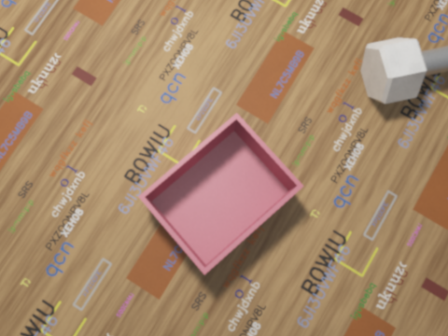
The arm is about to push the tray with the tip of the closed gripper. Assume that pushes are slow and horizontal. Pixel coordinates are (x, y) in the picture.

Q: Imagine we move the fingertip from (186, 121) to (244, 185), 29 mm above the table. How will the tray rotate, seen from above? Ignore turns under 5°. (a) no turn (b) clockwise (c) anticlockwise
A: b
